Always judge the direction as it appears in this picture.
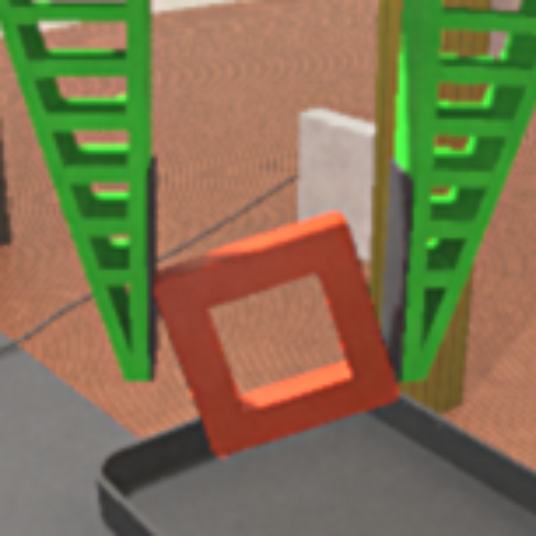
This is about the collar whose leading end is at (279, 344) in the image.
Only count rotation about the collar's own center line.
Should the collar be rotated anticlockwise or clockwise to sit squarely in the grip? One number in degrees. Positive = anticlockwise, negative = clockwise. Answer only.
-18.9
